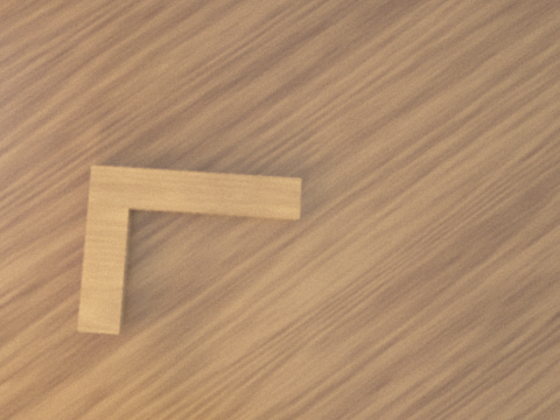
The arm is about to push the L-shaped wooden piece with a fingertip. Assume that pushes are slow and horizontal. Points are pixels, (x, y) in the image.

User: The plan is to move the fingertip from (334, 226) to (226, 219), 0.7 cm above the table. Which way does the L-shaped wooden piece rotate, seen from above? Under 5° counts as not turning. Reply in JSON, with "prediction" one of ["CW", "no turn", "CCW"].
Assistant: {"prediction": "no turn"}
